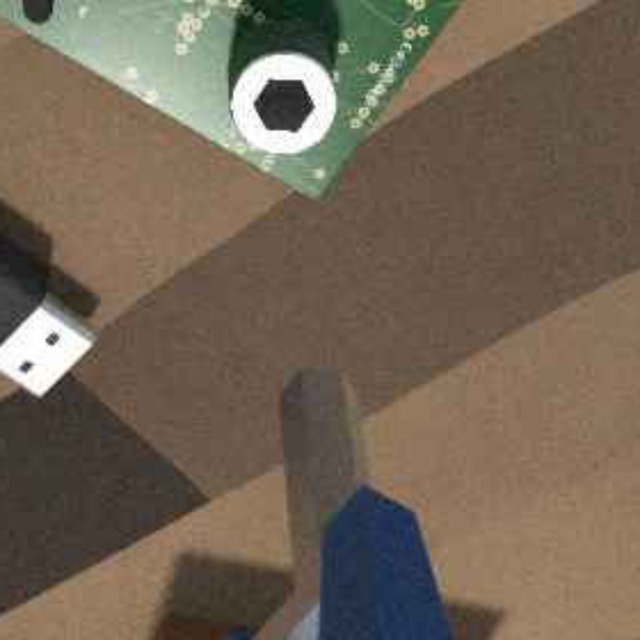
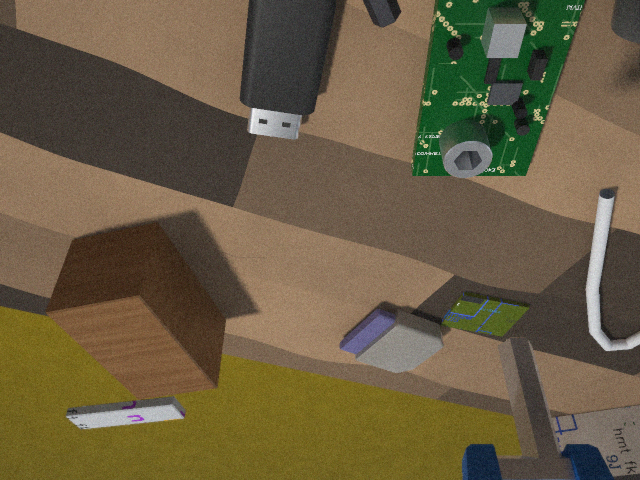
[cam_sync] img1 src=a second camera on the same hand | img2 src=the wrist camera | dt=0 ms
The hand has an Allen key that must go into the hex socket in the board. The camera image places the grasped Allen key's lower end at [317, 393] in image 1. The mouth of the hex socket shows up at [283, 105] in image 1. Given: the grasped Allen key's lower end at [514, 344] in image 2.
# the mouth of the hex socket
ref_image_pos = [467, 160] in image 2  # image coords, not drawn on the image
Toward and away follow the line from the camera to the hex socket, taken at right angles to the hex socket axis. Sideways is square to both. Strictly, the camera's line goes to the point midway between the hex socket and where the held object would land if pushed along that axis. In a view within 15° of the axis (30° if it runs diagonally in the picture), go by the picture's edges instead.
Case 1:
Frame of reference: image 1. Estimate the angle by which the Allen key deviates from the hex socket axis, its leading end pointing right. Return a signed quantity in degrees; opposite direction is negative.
0
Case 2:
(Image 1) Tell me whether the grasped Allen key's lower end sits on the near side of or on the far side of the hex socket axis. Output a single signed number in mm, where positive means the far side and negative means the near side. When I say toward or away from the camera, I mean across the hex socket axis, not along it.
0
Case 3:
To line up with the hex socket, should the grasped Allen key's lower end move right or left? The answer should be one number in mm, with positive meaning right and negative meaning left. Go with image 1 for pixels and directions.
0
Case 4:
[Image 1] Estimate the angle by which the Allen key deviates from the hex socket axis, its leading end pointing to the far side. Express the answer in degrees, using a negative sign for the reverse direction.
0
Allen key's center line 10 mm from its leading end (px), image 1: [325, 456]
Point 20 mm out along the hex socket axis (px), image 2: [479, 206]
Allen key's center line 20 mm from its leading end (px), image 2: [534, 425]
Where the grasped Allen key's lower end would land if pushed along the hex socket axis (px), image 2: [467, 160]
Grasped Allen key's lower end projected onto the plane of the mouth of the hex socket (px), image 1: [282, 105]
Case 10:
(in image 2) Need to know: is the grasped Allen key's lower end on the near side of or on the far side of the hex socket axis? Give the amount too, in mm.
0 mm
